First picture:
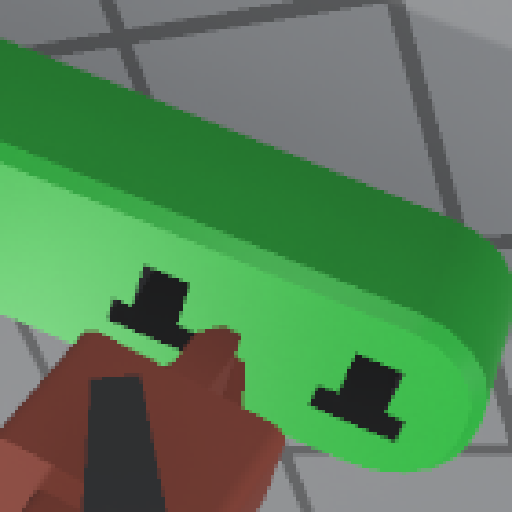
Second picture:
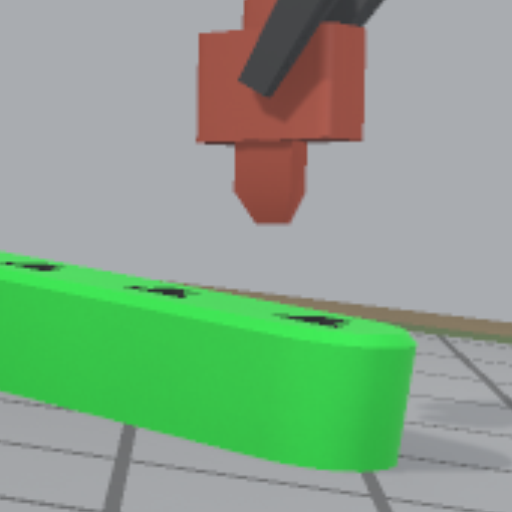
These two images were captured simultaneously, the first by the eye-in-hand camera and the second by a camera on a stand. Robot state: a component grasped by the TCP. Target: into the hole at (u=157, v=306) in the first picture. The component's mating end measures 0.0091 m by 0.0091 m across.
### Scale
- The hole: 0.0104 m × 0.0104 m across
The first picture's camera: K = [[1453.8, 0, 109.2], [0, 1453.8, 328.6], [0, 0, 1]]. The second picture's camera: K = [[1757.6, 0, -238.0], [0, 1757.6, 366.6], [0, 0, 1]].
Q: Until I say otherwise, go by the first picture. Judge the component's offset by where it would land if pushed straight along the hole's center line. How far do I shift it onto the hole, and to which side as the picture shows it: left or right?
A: 8.6 mm to the left
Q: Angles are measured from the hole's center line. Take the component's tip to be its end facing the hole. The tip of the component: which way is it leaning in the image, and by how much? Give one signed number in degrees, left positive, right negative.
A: -7.7°
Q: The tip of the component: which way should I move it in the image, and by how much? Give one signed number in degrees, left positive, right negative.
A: 7.7°
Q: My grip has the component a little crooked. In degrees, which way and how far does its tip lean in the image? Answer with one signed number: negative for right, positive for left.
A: -7.7°
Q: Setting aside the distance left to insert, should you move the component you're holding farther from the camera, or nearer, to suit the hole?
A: Farther
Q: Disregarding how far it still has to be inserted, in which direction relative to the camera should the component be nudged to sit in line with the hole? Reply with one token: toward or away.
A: away
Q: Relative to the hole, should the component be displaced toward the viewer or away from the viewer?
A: Away from the viewer
